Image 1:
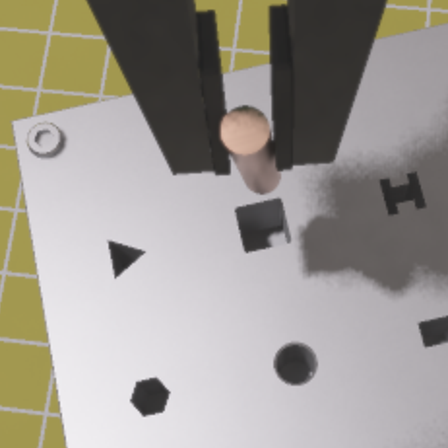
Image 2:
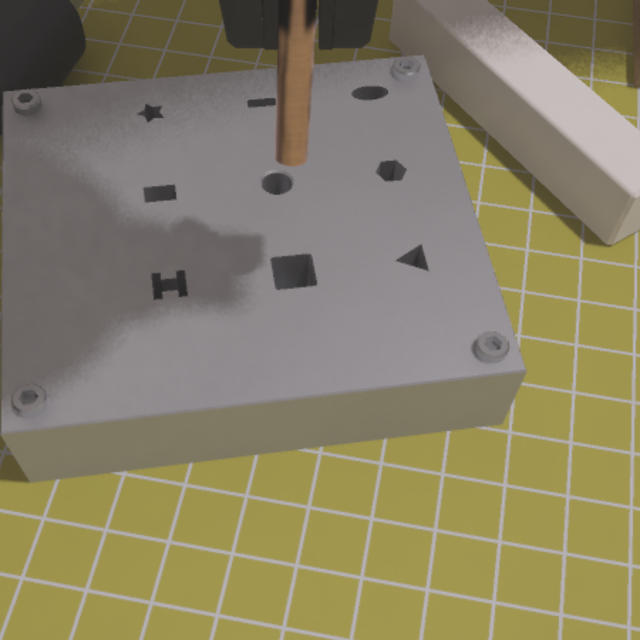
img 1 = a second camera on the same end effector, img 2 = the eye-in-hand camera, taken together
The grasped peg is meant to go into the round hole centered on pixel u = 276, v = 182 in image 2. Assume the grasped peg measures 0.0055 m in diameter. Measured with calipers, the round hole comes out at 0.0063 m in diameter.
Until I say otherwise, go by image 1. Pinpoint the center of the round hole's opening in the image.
(295, 363)

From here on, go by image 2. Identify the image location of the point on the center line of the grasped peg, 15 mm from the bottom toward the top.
(295, 62)

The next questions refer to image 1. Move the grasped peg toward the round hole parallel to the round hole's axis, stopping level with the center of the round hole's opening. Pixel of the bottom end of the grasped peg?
(267, 227)

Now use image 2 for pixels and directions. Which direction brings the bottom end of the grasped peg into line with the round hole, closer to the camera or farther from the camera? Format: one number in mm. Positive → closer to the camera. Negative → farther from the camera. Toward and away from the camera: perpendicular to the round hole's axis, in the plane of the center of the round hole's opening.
-23.1

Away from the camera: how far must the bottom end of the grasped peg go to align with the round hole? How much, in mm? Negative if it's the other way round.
23.1

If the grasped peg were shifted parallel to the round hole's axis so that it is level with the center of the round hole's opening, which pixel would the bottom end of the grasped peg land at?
(290, 269)

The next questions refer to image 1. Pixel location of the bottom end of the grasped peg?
(262, 175)

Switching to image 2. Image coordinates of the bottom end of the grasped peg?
(291, 157)

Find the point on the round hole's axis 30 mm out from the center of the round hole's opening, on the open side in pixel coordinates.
(275, 43)

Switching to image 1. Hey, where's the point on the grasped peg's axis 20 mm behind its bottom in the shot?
(254, 154)

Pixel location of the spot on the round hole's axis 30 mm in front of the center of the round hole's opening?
(295, 326)

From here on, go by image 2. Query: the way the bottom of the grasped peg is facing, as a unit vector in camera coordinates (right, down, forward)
[-0.05, 0.60, 0.80]

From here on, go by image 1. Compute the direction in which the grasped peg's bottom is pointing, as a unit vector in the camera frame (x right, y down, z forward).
[0.08, 0.09, 0.99]

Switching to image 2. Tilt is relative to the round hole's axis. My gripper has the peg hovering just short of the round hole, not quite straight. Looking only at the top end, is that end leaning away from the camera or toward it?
Away from the camera.

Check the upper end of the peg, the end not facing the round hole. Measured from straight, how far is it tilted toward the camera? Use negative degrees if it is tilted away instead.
-12°

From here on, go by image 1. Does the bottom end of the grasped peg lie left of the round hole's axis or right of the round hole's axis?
Left
